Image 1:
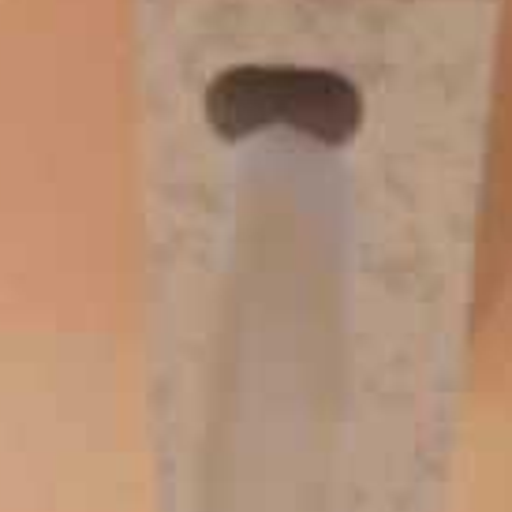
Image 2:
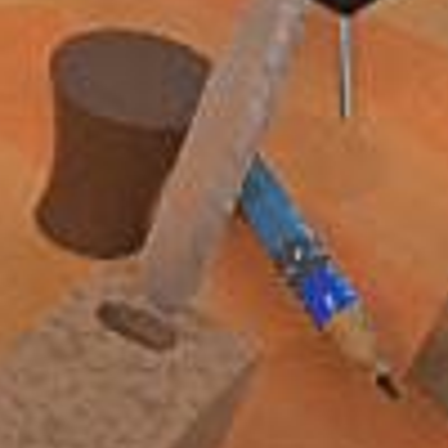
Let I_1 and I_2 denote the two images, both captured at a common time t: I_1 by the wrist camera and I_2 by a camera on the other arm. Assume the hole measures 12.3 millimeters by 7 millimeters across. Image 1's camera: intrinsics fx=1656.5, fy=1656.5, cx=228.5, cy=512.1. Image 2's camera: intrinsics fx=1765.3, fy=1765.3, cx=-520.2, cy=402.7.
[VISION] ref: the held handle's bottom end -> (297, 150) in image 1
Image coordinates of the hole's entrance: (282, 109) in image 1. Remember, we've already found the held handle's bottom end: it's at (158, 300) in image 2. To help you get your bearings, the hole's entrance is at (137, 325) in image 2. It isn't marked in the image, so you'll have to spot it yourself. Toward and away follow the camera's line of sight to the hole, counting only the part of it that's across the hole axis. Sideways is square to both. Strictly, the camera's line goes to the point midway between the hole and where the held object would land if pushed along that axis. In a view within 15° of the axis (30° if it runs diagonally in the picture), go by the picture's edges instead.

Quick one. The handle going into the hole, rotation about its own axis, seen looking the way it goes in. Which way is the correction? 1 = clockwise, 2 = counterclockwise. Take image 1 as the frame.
2

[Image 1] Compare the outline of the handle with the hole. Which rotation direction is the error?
Clockwise

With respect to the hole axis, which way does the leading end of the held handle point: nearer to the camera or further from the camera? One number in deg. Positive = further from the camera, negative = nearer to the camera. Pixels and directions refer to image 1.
-3

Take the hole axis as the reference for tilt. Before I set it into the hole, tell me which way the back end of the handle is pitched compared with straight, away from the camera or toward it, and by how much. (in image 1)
Away from the camera by 3°

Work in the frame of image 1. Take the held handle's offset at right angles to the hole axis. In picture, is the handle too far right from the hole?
Yes

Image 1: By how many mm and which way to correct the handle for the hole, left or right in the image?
2 mm left

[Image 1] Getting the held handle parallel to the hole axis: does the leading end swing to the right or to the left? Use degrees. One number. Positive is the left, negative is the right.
-2
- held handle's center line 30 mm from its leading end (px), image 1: (271, 411)
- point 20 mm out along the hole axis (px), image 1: (256, 243)
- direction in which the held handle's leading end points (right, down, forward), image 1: [0.08, -0.68, 0.72]
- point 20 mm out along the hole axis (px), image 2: (177, 217)
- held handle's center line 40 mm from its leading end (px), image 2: (248, 74)
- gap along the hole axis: 6 mm
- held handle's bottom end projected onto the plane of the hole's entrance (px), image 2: (146, 331)
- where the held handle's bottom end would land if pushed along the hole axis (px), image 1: (304, 112)
